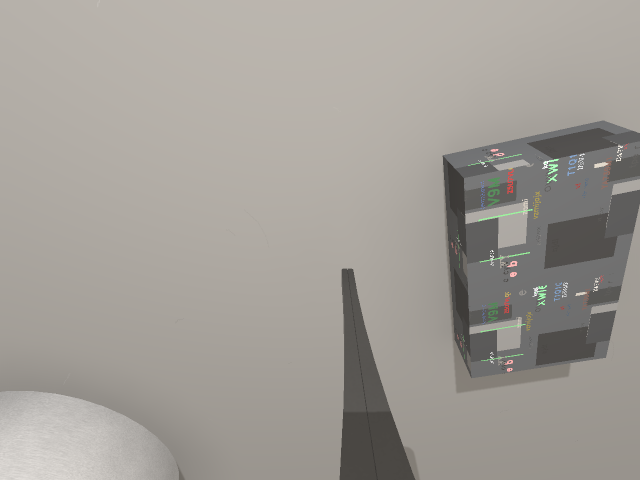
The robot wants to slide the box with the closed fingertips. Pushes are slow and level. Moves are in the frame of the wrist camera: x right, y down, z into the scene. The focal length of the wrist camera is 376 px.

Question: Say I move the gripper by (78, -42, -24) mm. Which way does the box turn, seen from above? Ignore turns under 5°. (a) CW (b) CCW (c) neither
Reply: a

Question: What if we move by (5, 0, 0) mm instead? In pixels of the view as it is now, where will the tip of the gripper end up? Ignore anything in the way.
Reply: (359, 273)

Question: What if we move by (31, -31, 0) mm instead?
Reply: (428, 191)

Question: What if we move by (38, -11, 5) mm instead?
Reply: (441, 245)

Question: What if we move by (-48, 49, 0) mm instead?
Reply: (221, 400)
